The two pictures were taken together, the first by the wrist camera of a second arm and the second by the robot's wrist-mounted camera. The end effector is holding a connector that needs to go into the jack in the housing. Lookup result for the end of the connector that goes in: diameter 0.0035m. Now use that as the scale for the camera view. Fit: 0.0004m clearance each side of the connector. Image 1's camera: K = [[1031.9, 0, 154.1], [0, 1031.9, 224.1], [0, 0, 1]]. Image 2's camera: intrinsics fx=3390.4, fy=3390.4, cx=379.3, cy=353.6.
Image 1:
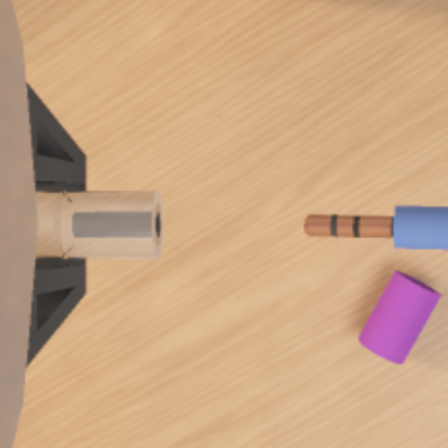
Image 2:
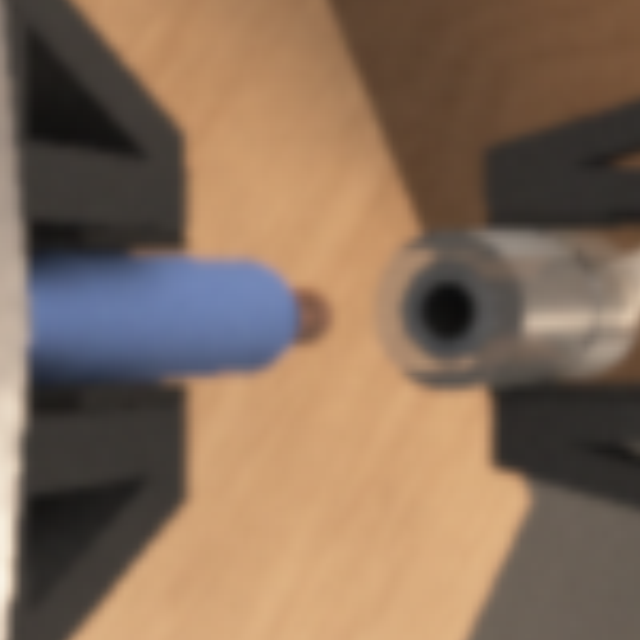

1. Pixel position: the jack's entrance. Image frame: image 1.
(157, 224)
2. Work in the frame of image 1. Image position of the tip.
(305, 225)
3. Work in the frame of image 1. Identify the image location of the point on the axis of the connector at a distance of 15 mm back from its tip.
(402, 227)
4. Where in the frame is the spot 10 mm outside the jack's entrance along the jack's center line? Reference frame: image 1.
(218, 224)
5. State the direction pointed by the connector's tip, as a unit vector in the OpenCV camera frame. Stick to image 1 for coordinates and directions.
[-0.95, -0.02, 0.31]
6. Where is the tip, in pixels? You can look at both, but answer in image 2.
(308, 316)
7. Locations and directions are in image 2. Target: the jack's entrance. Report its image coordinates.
(448, 310)
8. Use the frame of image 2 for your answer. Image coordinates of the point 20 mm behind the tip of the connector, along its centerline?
(212, 317)
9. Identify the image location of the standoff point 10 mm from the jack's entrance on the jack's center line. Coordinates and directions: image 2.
(393, 313)
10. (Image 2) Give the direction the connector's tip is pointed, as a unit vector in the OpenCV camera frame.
[0.25, -0.01, 0.97]
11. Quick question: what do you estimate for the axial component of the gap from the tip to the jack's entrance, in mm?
24
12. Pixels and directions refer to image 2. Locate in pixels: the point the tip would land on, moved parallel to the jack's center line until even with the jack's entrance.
(446, 309)
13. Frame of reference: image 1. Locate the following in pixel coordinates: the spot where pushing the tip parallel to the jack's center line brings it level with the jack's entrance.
(158, 225)
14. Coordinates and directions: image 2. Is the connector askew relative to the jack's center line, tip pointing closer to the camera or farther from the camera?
Farther
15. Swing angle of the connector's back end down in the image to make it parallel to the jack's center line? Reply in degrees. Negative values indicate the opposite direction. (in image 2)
1
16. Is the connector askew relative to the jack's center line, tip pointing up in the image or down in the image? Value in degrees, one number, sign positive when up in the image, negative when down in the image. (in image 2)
-1
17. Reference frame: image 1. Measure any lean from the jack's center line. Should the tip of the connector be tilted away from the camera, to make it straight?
No
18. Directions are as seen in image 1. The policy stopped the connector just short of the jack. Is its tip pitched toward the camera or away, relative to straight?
Its tip is pitched away from the camera.
